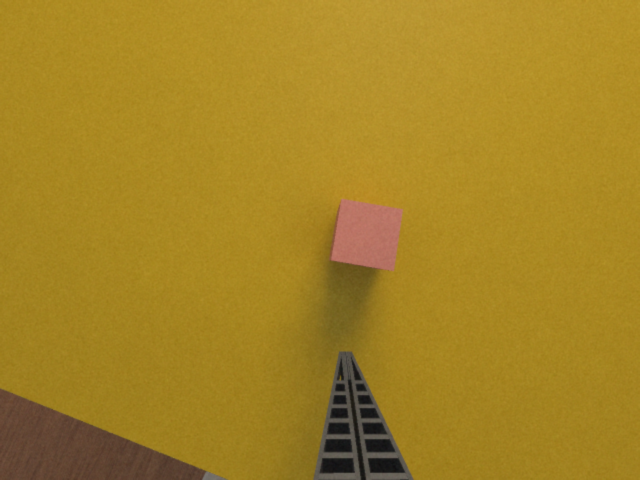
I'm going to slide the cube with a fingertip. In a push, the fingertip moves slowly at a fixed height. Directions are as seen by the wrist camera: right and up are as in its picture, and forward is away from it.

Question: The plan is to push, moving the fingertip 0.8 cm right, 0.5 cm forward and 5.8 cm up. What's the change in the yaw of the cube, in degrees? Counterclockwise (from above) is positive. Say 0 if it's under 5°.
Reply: 0

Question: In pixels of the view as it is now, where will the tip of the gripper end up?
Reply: (358, 257)

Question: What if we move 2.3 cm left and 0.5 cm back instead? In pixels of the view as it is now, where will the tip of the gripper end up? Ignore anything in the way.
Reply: (303, 364)

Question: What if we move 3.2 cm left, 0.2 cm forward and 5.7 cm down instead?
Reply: (288, 457)

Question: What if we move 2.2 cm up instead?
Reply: (344, 321)

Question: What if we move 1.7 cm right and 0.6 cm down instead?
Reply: (375, 371)

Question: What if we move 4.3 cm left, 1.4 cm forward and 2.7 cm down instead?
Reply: (273, 392)

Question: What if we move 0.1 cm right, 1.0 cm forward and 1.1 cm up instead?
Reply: (345, 334)

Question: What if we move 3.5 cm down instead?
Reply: (344, 423)

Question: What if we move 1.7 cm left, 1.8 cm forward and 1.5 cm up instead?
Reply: (315, 322)
